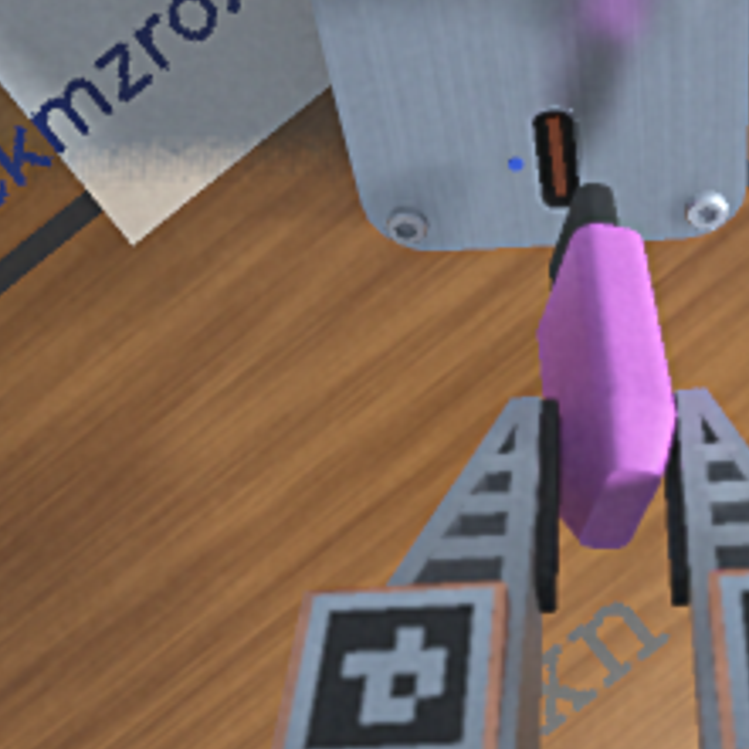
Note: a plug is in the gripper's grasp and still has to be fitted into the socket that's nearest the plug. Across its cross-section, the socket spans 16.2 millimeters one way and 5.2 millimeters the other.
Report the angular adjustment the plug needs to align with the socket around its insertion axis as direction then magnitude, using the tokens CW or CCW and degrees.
CCW 20.1
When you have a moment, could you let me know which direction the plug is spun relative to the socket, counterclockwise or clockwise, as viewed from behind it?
Clockwise
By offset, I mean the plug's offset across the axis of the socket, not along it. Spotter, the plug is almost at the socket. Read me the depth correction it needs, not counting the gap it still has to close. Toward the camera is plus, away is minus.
+2.4 mm
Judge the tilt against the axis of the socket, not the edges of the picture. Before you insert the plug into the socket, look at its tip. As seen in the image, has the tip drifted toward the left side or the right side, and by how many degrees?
The left side, 5.5 degrees
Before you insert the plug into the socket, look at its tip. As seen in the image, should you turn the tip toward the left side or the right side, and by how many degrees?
The right side, 5.5 degrees
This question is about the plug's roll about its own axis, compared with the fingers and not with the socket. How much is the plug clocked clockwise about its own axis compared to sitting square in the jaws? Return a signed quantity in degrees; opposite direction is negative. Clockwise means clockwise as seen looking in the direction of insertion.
20.1
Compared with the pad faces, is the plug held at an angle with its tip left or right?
left
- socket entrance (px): (557, 161)
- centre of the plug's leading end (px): (580, 230)
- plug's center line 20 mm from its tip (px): (596, 347)
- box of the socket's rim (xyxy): [533, 110, 580, 208]
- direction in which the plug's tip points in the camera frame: [-0.12, -0.66, 0.74]
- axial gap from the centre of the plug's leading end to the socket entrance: 10.9 mm
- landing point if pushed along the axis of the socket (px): (580, 176)
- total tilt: 5.5 degrees
